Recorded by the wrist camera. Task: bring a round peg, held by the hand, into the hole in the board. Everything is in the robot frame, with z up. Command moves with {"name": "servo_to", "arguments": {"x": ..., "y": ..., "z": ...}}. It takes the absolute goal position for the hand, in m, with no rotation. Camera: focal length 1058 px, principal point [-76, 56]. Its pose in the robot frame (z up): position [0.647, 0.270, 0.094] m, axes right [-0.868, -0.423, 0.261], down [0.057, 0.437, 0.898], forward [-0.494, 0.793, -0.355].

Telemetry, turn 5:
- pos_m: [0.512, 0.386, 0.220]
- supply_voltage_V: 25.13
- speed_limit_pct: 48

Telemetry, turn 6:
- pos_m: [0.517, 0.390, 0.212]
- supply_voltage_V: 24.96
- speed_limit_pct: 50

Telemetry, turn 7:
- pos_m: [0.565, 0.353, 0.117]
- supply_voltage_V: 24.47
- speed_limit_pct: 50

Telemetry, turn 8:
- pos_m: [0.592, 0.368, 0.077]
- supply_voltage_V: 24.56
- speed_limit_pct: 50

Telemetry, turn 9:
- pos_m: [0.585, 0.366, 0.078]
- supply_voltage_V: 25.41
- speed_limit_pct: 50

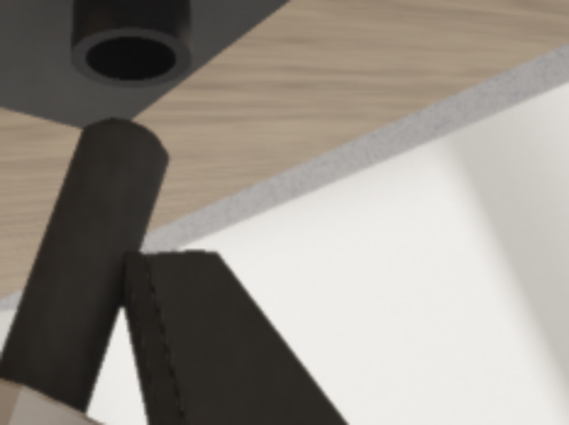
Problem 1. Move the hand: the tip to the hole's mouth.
{"name": "servo_to", "arguments": {"x": 0.581, "y": 0.366, "z": 0.069}}
